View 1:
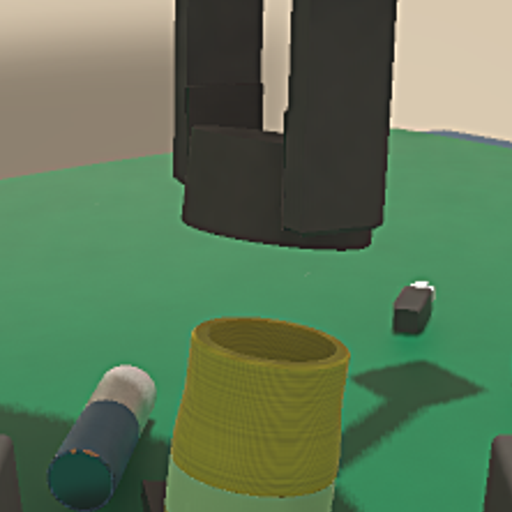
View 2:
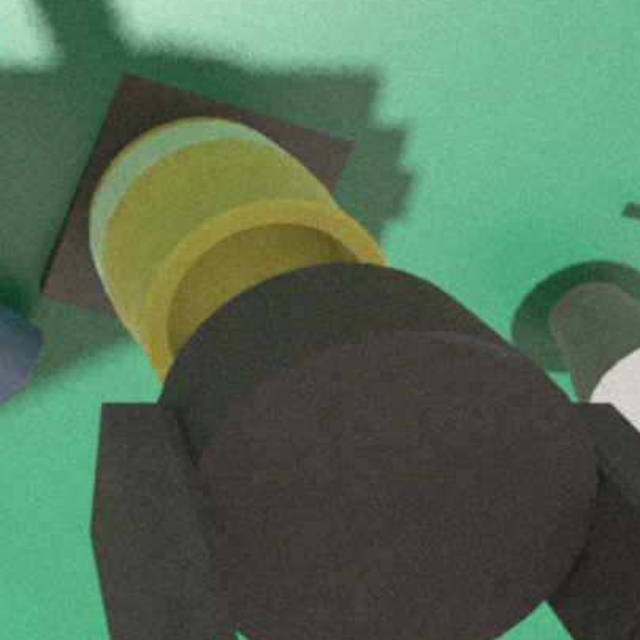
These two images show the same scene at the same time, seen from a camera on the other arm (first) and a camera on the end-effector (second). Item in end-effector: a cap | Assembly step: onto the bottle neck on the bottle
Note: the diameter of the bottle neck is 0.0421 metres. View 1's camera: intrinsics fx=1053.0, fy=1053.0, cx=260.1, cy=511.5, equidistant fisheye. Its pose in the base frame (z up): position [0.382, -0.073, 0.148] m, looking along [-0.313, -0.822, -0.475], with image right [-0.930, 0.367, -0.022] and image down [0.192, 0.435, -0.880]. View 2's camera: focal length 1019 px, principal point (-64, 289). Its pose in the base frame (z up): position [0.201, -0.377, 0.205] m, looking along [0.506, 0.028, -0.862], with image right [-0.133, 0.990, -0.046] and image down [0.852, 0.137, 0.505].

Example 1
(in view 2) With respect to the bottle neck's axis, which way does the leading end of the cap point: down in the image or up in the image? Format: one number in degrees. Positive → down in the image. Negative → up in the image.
1.0
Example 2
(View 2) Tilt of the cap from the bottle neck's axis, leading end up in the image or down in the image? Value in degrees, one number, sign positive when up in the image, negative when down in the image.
-1.0
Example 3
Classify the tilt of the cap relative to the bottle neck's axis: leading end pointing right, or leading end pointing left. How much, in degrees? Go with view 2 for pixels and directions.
Right, 2.3 degrees
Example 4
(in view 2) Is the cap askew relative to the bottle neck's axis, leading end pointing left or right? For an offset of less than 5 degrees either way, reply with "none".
none
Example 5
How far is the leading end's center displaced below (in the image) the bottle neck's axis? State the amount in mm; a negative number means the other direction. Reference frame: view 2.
3.0
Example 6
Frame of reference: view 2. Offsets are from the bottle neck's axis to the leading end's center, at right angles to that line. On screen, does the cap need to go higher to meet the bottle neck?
Yes
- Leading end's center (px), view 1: (276, 230)
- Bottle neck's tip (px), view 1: (271, 339)
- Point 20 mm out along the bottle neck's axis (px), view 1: (282, 266)
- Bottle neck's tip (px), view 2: (269, 320)
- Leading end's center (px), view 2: (325, 421)
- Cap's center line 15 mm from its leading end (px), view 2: (362, 476)
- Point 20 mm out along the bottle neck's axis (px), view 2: (310, 373)
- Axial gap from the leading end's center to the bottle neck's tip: 29.2 mm
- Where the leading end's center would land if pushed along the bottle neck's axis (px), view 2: (264, 337)
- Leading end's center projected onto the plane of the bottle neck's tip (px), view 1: (260, 339)
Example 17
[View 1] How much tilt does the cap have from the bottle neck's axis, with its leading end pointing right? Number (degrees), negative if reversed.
0.4
